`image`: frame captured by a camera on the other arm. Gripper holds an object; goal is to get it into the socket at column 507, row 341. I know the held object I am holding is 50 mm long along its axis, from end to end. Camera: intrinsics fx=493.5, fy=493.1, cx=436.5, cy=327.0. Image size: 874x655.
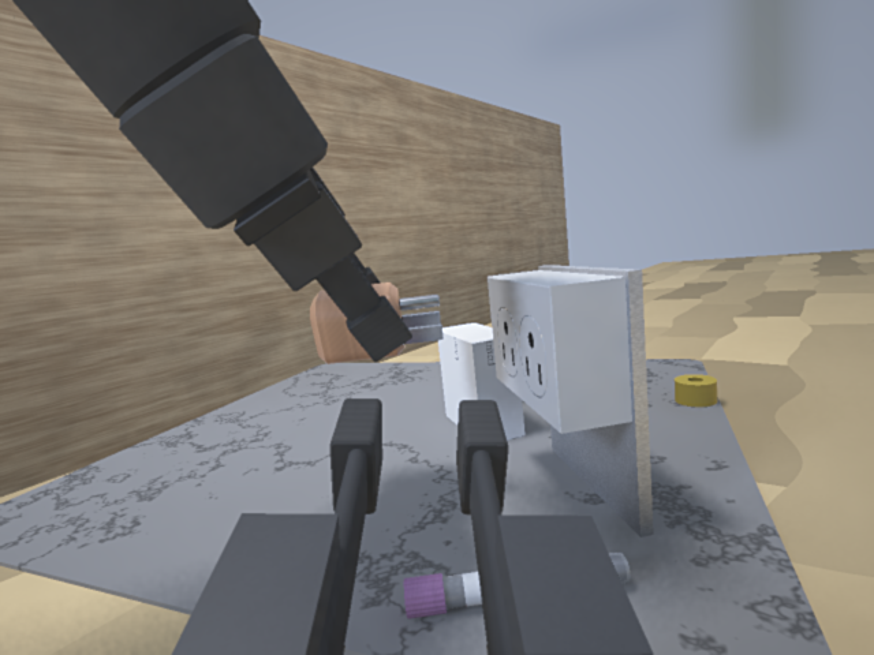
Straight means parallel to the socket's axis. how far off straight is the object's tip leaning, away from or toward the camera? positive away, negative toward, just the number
-7°

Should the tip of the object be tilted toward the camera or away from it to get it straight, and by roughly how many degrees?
Away from the camera, 7°

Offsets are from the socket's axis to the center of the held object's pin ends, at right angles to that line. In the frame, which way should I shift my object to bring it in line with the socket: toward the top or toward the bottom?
bottom

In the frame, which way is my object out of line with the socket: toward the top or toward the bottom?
top

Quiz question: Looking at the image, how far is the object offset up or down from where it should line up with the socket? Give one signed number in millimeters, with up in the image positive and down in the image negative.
+15 mm
